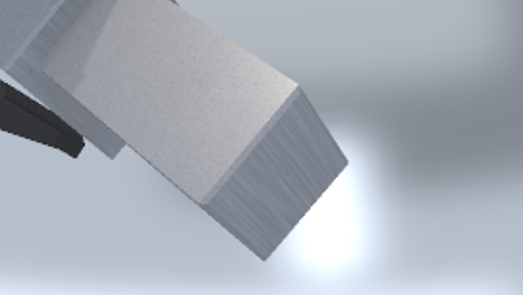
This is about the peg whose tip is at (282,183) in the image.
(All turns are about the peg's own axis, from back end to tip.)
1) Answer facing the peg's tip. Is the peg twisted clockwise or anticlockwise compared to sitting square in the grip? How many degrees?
13° clockwise
